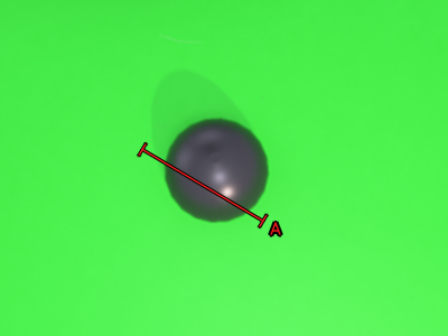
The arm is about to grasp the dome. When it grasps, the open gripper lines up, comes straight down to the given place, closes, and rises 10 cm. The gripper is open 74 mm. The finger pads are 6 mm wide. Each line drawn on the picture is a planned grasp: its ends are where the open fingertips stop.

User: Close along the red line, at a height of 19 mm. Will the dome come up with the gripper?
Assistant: No.
